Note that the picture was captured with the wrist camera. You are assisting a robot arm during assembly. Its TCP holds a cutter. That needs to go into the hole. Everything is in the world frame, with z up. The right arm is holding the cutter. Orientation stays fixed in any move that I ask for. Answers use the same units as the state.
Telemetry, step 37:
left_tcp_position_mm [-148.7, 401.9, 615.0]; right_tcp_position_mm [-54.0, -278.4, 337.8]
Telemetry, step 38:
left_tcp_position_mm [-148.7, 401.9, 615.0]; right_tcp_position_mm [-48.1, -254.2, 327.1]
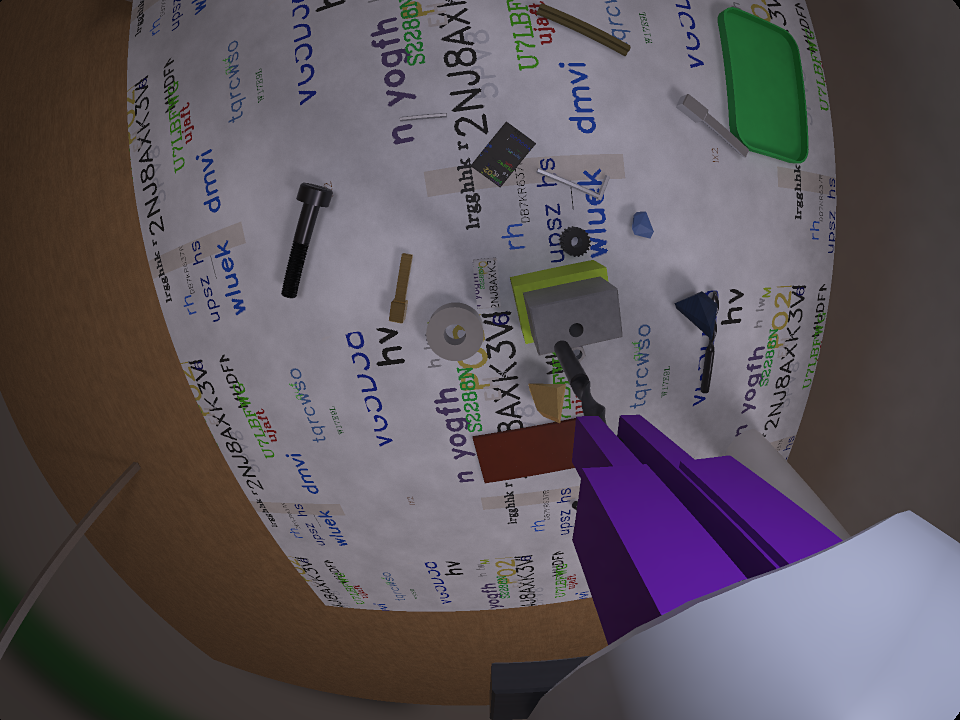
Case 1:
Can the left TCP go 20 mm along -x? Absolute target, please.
[-168.7, 401.9, 615.0]

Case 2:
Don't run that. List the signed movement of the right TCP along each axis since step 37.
[5.9, 24.2, -10.7]
